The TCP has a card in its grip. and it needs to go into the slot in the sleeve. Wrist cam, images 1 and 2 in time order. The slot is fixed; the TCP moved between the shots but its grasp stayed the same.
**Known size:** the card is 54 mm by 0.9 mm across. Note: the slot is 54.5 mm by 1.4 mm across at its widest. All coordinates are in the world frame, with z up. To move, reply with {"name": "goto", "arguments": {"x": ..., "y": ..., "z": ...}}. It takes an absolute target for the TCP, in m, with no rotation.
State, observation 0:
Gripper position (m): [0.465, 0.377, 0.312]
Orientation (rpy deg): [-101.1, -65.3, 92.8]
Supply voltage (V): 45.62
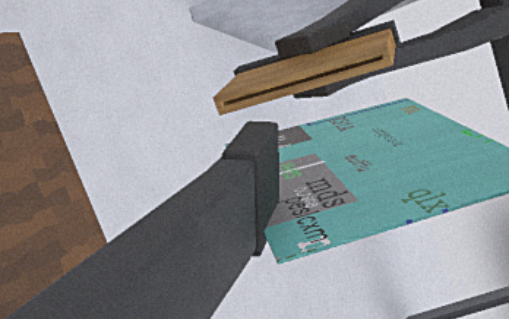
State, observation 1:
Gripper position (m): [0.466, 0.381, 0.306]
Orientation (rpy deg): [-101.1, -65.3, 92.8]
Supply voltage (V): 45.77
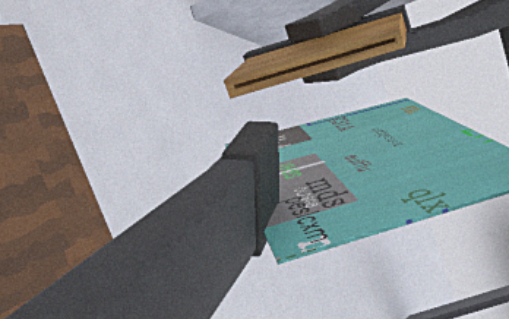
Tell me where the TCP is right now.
[0.466, 0.381, 0.306]
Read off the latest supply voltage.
45.77 V
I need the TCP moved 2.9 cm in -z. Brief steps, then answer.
Now at [0.466, 0.381, 0.306]
Move by [0.000, 0.000, -0.029]
x: 0.466 + 0.000 = 0.466
y: 0.381 + 0.000 = 0.381
z: 0.306 - 0.029 = 0.277
Answer: {"name": "goto", "arguments": {"x": 0.466, "y": 0.381, "z": 0.277}}
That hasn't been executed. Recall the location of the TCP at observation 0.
[0.465, 0.377, 0.312]
